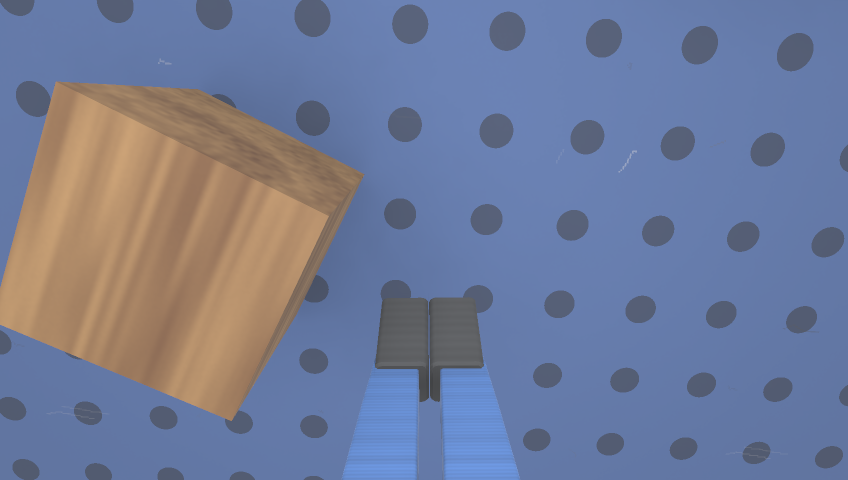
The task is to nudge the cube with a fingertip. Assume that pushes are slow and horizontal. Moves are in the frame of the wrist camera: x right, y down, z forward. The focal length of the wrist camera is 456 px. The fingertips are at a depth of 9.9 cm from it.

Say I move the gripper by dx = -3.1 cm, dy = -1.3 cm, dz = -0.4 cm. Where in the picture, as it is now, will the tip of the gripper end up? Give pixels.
(278, 256)

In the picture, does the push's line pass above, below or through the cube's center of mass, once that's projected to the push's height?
Through it

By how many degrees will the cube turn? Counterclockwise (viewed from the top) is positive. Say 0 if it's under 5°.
0

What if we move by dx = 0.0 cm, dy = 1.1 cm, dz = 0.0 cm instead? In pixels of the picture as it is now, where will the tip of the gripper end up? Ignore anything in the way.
(428, 365)

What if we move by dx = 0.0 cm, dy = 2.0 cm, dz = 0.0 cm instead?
(428, 409)

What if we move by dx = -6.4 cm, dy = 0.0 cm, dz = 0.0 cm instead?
(132, 315)

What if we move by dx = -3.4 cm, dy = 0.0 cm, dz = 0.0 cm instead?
(271, 315)
